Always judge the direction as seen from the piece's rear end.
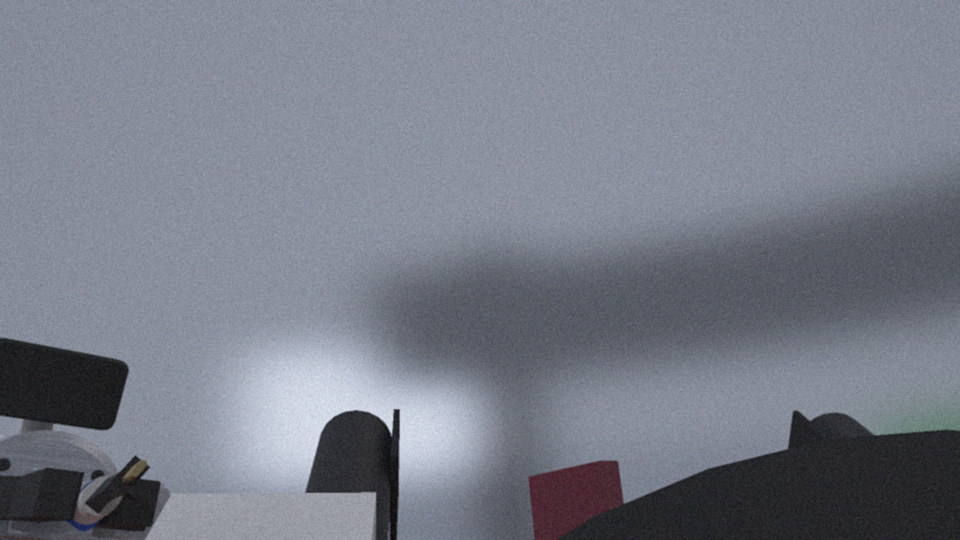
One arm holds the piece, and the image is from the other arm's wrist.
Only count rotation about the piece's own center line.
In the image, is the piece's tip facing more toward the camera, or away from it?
Toward
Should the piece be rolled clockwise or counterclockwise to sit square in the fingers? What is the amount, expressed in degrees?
Clockwise, 32 degrees
